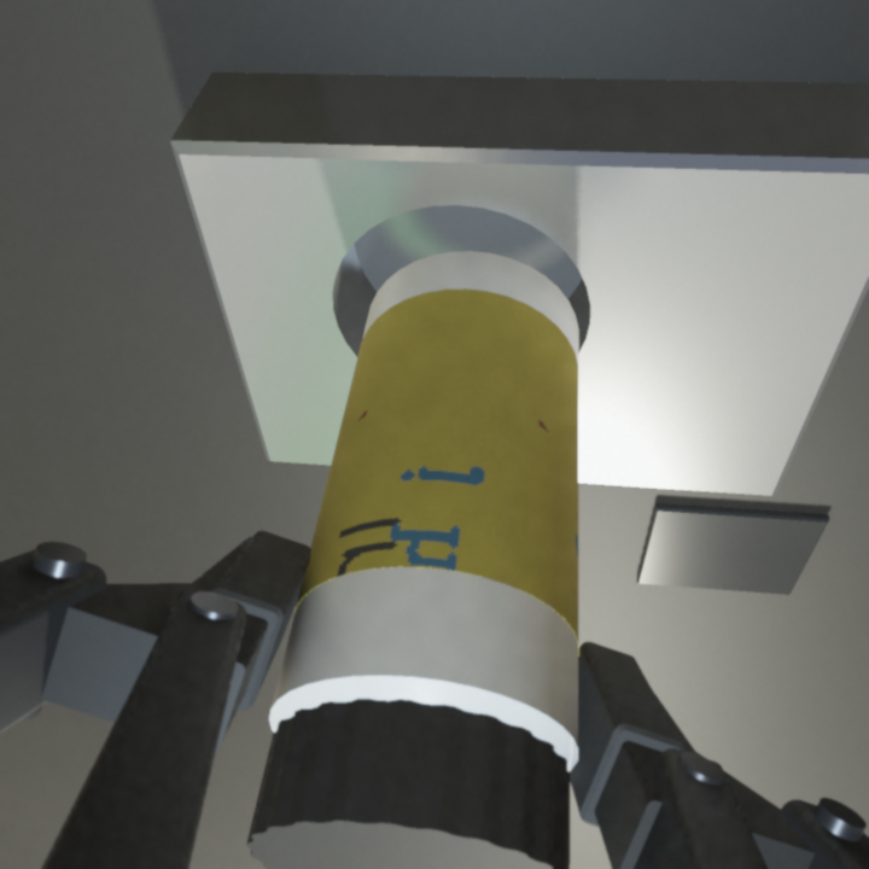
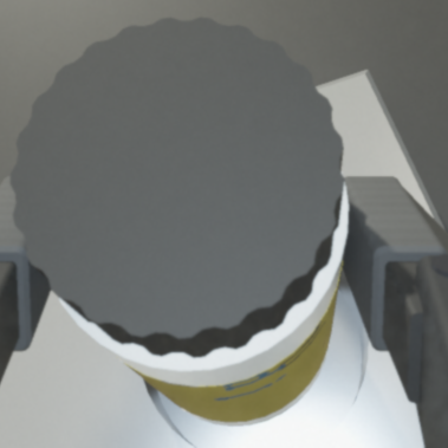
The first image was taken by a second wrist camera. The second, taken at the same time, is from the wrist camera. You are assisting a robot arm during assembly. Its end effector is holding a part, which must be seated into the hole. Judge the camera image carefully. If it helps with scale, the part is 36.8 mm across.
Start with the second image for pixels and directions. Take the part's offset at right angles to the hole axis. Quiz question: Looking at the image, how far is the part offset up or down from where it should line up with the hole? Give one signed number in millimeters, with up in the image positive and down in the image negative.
+1.9 mm

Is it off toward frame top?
Yes

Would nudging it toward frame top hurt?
Yes

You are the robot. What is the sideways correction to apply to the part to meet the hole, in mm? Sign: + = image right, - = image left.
+3.0 mm

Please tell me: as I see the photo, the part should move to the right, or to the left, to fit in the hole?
To the right
